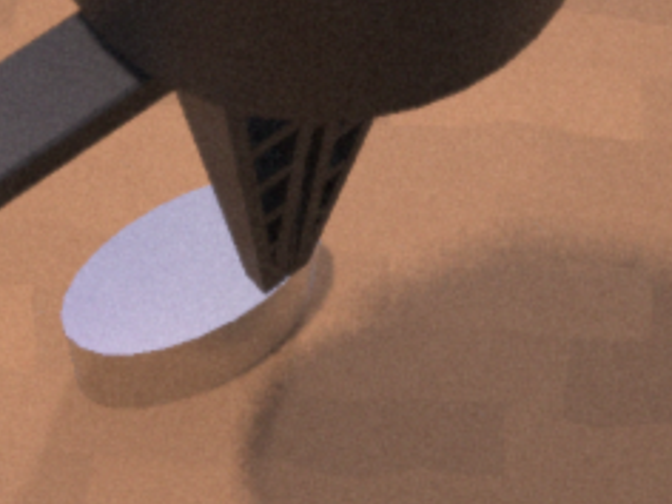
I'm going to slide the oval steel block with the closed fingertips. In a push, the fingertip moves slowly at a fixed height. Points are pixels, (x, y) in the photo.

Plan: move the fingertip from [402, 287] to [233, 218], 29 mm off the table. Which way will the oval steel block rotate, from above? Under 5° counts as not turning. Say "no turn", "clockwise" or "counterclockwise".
counterclockwise
